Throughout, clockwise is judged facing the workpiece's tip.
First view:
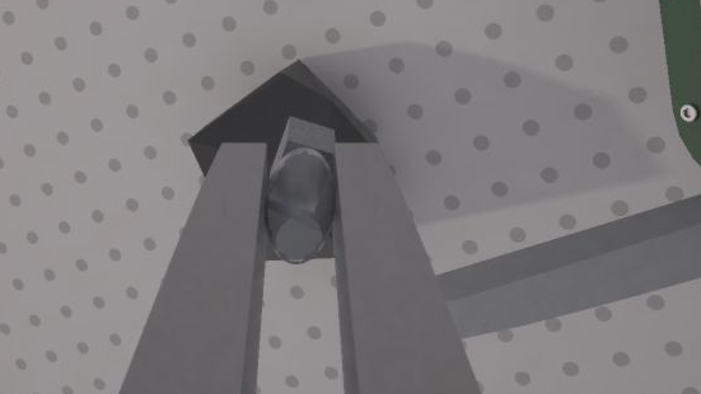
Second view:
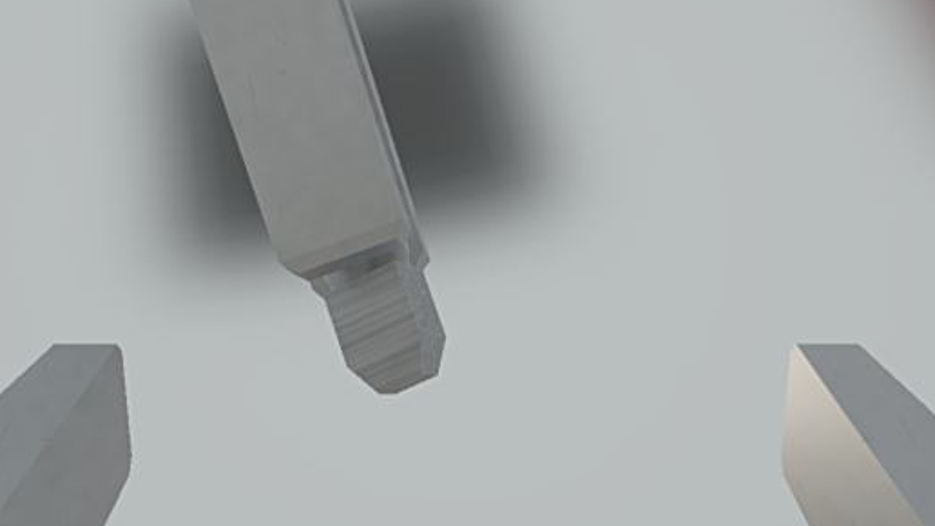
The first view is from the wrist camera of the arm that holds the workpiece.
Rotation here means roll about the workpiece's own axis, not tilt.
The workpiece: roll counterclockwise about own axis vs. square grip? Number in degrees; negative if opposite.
18
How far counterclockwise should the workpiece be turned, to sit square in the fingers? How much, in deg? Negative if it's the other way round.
-18
